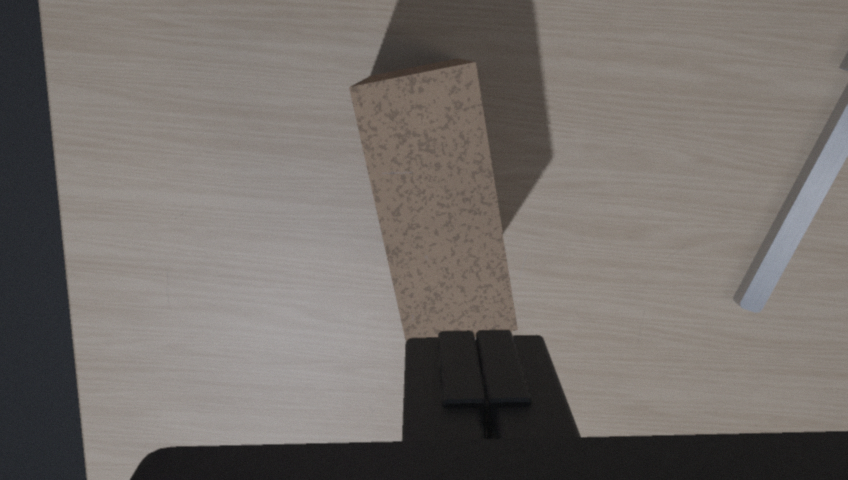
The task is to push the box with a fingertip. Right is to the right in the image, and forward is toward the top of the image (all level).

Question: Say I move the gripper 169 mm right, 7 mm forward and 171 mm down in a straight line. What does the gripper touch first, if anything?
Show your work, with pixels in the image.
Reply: Path of the gripper's tip: (474, 357) to (798, 166)
Height above the table: 192 mm to 21 mm
Nothing is in the way.
Answer: Nothing
